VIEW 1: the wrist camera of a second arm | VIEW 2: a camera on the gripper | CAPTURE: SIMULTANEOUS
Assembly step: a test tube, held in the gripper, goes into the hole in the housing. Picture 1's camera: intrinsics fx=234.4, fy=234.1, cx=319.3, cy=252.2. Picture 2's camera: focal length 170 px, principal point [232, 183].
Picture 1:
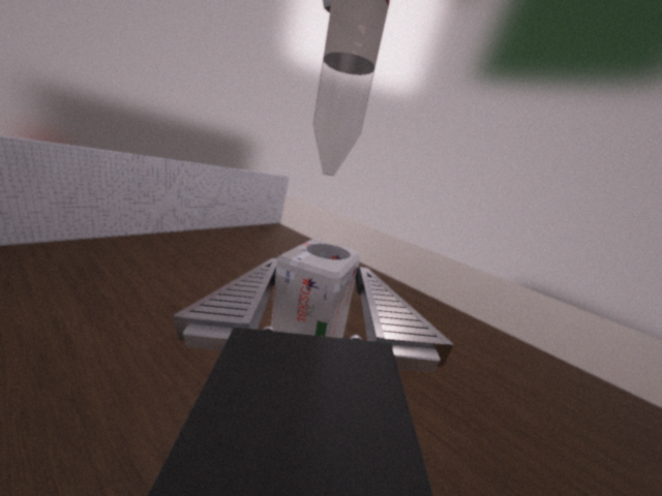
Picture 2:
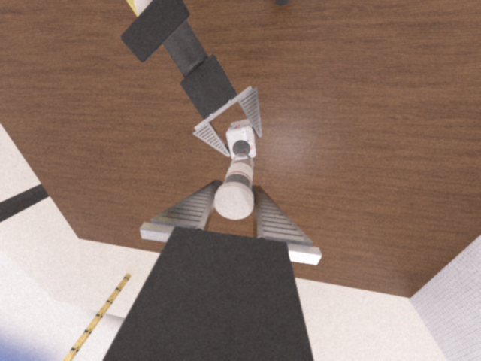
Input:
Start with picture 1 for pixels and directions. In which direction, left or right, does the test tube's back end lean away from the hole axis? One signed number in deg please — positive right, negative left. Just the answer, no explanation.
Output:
2.2

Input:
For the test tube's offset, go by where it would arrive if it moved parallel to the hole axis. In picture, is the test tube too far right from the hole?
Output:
No

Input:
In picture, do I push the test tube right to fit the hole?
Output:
Yes

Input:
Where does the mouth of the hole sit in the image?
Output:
[328, 251]

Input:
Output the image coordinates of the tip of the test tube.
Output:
[328, 174]

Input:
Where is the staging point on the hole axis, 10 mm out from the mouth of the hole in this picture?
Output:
[330, 236]

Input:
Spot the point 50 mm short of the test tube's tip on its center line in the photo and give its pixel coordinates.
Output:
[348, 69]

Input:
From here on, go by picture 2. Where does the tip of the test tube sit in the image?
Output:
[244, 157]

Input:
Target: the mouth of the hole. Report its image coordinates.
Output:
[241, 149]

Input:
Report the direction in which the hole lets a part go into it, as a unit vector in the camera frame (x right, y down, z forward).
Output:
[0.09, -0.49, 0.87]

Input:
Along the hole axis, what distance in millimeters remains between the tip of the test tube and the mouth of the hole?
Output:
45.4 mm

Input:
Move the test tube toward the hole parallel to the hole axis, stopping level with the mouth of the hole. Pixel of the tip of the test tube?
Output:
[245, 146]

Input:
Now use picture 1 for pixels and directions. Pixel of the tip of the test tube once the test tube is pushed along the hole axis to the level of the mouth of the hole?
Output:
[317, 249]

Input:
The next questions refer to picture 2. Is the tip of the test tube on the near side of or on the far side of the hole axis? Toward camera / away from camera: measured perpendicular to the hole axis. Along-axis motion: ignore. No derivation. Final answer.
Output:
Near side

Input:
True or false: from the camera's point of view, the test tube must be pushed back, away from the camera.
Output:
True

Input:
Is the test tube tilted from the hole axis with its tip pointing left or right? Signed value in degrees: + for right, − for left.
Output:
2.8
